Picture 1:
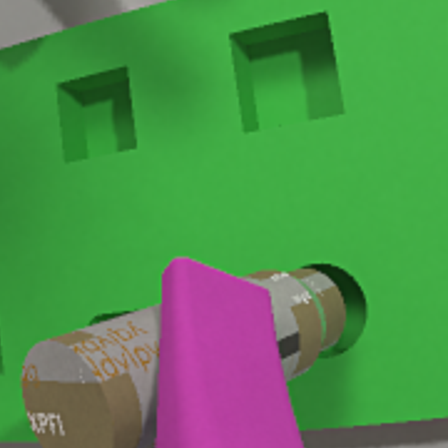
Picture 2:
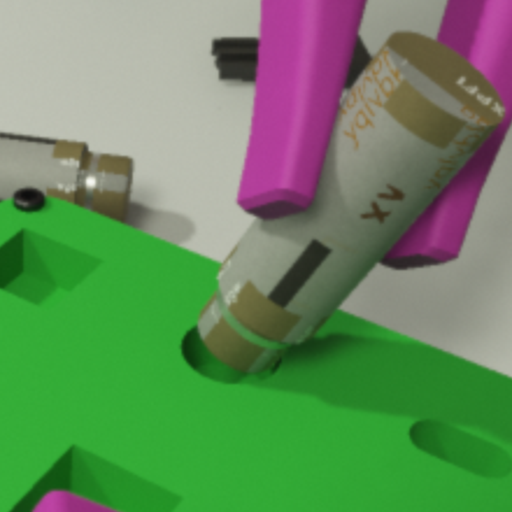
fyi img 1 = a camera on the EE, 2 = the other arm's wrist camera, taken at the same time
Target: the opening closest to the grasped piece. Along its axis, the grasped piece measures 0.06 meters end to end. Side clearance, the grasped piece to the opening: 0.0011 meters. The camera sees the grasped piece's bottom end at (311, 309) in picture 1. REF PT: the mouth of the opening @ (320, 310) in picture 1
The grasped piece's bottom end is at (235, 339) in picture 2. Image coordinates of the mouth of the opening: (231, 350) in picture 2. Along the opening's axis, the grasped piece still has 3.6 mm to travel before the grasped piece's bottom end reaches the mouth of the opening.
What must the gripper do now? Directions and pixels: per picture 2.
Swing the grasped piece's tail end 23 degrees left, pivoting on its tip. Shift the grasped piece 1.0 mm to the far side. Then slide it straight in.
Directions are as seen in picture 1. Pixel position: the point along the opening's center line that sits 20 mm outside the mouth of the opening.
(292, 321)
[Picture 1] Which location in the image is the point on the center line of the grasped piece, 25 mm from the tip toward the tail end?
(226, 345)
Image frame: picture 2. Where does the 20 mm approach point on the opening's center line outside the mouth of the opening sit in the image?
(247, 261)
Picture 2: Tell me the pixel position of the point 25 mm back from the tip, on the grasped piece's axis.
(312, 243)
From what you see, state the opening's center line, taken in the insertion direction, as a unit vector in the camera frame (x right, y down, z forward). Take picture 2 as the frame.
[-0.04, 0.73, 0.68]
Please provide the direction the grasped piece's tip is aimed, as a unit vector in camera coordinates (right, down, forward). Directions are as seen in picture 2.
[-0.41, 0.59, 0.69]
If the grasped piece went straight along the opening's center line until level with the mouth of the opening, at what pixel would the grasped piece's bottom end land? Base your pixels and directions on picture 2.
(233, 354)
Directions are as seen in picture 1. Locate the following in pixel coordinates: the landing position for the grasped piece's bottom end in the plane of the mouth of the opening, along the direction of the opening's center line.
(315, 307)
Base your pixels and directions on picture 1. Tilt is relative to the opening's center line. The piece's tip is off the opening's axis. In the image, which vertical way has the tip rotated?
Up
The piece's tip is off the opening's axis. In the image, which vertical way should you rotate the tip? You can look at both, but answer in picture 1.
Down
